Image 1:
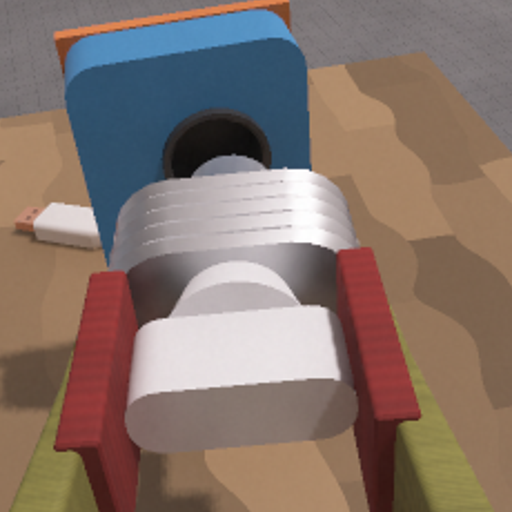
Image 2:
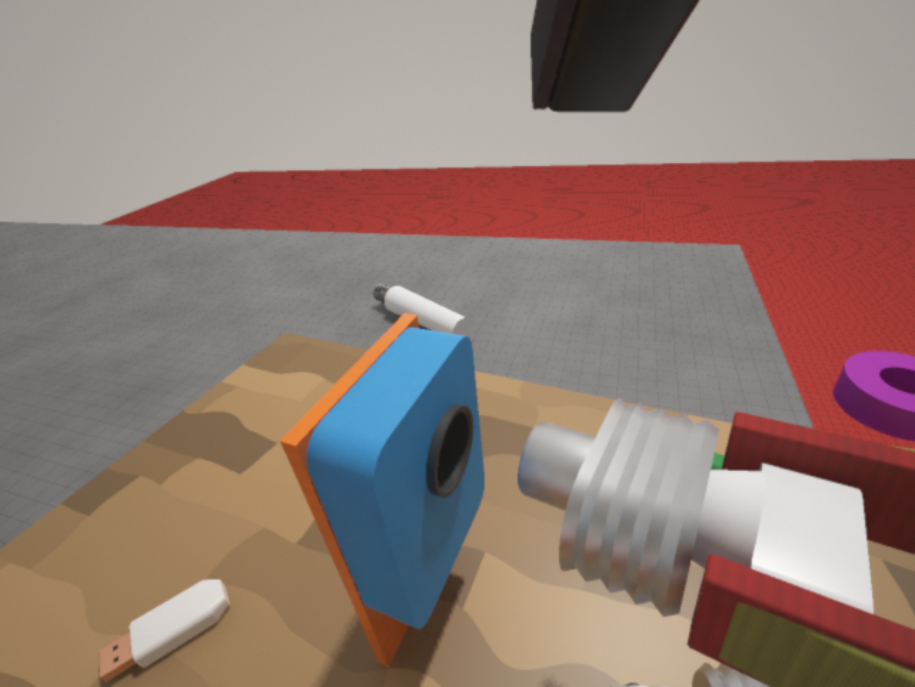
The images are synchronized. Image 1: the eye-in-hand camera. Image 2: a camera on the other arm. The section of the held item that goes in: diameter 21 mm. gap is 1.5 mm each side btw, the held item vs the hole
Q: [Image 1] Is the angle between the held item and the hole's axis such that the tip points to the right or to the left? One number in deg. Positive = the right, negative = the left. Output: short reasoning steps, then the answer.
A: Tip at (232, 194)
50 mm back along its center line: (238, 333)
If it were straight, that would be at (278, 339)
The difference has a component of 36.6 px to the left
At about 5.55 px/mm, that's 36.6 / 5.55 = 6.6 mm
Its back end leans asin(6.6 / 50) = 8° that way, so its tip points to the right
Answer: 8
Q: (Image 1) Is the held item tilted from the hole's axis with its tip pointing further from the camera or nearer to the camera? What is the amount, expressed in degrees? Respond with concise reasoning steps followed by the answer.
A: Tip at (232, 194)
50 mm back along its center line: (238, 333)
If it were straight, that would be at (278, 339)
The difference has a component of 15.2 px nearer to the camera
At about 4.01 px/mm, that's 15.2 / 4.01 = 3.8 mm
Its back end leans asin(3.8 / 50) = 4° that way, so its tip points further from the camera
Answer: Further, 4°
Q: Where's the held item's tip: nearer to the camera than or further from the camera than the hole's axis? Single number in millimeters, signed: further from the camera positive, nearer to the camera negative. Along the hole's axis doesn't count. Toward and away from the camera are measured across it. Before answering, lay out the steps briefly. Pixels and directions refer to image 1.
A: Image 1: tip at (232, 194), hole at (217, 163)
Image 2: tip at (533, 457), hole at (456, 451)
Let g be the gap along the axis, d the offset away from image 1's camera, and s the offset to the right in image 1
s ≈ 1.0 mm
In image 1 it looks 7.6 mm out along the axis: 0.51 g + 0.86 d = 7.6
In image 2 it looks 21.4 mm out along the axis: 0.94 g + 0.29 d + 0.17 s = 21.4
Solving: g = 24.3 mm, d = -5.6 mm
Answer: -5.6
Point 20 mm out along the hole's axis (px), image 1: (230, 205)
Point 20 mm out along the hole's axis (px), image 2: (518, 467)
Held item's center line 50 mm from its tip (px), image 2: (738, 527)
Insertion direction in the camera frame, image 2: [-0.91, -0.15, 0.38]
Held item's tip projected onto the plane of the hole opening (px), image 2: (454, 437)
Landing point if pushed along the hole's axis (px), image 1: (215, 143)
